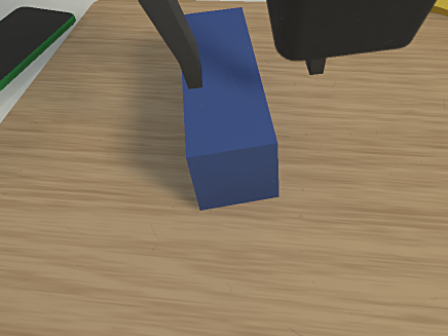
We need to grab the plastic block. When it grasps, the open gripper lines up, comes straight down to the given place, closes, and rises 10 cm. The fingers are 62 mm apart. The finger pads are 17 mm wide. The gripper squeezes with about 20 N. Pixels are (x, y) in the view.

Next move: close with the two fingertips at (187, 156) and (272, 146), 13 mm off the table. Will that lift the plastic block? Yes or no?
Yes
